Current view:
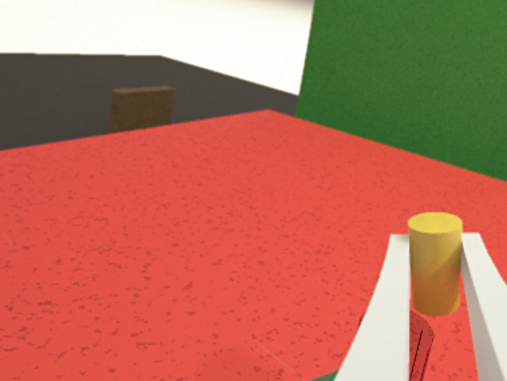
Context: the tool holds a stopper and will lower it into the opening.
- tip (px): (435, 303)
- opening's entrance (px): (396, 326)
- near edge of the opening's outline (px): (392, 342)
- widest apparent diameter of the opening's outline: 52 px
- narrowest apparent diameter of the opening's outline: 30 px
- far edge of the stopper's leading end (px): (437, 291)
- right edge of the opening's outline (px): (422, 334)
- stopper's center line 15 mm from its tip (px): (435, 253)
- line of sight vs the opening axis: 57°
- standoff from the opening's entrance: 9 mm
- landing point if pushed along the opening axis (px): (429, 330)

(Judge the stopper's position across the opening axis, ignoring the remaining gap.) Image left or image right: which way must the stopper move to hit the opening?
Image left

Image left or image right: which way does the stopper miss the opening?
Image right

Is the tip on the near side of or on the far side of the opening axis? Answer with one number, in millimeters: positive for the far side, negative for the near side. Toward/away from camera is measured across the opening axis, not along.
+3

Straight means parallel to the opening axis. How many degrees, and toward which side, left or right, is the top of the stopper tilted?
13 degrees, left

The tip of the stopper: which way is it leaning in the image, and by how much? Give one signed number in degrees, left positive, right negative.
-13°
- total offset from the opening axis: 9 mm
